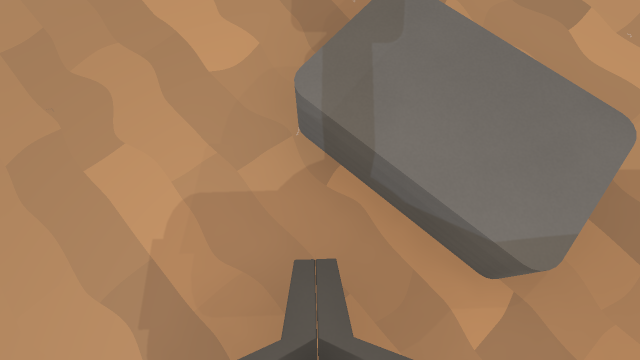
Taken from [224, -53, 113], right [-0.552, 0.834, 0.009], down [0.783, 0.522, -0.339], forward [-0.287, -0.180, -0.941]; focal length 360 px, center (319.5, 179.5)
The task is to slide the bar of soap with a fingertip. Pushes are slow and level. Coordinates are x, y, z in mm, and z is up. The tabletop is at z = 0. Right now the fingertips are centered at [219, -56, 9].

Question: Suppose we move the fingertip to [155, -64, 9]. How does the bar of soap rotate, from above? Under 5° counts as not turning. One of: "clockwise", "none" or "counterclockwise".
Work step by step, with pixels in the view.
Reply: The push goes from [315, 285] to [404, 106].
In the view, it goes mostly up.
The center of mass is at [446, 125]. Projected to the push's height, it's at [442, 130].
The push's line passes left of the center of mass.
Pushing up, left of the center of mass, turns it clockwise.
Answer: clockwise
